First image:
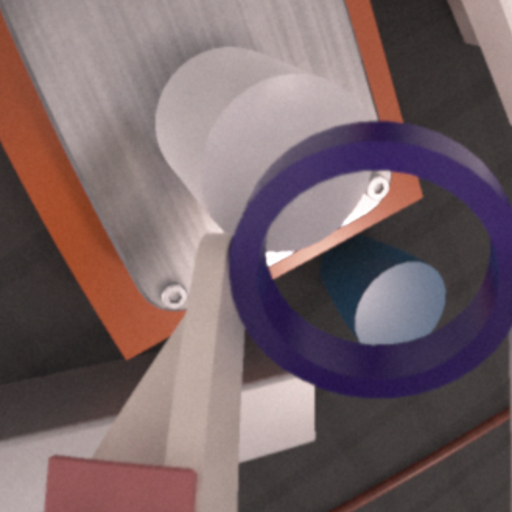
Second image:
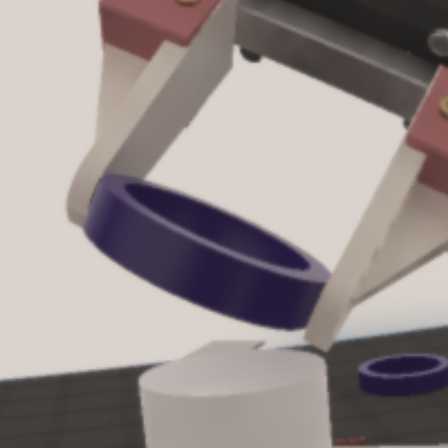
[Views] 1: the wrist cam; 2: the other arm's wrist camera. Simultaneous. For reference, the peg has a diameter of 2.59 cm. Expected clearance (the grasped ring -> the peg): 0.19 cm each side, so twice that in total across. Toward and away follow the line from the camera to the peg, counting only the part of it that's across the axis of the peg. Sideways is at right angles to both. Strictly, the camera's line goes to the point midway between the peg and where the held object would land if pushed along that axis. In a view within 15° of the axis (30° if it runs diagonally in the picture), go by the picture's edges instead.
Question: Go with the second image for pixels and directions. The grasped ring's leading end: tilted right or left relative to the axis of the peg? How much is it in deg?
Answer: 29° left

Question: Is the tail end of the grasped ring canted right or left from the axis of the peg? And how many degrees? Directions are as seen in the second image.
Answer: 29° right

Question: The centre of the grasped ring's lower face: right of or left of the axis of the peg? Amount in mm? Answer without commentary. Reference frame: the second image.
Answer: 3.5 mm left

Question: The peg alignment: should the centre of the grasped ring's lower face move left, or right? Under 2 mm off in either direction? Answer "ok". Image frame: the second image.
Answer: Right

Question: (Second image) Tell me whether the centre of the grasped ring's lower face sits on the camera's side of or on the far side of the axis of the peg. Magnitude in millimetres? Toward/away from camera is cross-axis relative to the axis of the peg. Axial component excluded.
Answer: 11.0 mm to the far side

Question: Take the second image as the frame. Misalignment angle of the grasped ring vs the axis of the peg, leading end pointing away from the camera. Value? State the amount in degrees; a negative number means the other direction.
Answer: +7

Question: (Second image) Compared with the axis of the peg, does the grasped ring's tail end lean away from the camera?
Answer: No

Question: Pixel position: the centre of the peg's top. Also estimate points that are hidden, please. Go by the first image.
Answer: [291, 166]

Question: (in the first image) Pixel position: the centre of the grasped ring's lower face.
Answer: [378, 253]

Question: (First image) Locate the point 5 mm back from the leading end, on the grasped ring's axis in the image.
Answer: [377, 273]

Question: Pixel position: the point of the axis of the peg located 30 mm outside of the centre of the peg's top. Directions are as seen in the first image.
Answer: [404, 250]

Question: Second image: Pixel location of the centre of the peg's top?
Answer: [231, 370]

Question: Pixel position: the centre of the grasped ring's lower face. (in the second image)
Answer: [197, 272]

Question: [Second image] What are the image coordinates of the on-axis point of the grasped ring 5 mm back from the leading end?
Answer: [210, 242]

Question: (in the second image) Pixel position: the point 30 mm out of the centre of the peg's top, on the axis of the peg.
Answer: [209, 152]

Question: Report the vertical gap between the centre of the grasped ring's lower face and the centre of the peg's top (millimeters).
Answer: 12.6

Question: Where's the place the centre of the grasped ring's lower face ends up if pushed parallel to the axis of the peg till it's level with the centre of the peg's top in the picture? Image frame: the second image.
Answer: [205, 356]

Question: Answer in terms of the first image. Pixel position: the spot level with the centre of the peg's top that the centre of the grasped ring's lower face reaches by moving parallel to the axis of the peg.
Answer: [336, 220]

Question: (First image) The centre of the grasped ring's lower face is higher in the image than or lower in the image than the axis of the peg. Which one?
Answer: Lower
